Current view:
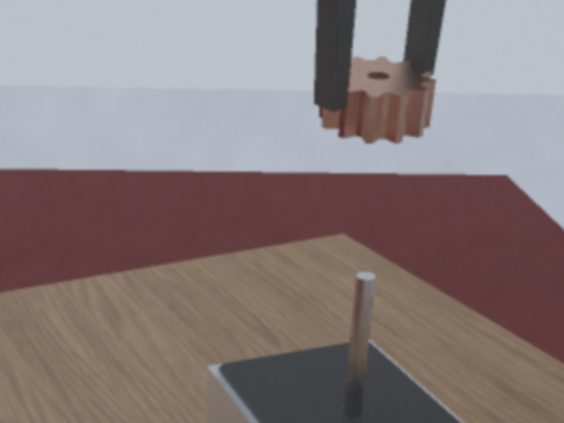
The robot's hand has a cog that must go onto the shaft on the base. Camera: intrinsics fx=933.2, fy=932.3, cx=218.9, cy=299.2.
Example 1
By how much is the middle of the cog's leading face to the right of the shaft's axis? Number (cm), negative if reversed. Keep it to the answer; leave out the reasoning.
-0.29
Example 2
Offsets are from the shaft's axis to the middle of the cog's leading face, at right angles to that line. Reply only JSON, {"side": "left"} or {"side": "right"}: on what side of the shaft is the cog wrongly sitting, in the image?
{"side": "left"}
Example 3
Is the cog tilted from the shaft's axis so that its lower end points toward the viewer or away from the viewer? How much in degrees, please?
away, 9 deg
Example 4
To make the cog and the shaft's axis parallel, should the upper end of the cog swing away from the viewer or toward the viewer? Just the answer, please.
away
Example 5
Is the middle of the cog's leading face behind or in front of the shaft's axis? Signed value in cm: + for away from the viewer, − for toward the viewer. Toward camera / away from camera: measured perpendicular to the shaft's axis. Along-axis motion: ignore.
0.04
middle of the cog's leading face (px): (373, 121)
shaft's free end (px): (365, 275)
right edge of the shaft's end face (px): (375, 276)
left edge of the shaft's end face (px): (356, 274)
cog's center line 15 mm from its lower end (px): (377, 82)
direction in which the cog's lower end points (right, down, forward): [-0.01, 0.83, 0.56]
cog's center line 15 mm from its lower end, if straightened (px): (377, 80)
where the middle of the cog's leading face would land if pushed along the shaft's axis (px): (358, 274)
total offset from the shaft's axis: 0.29 cm
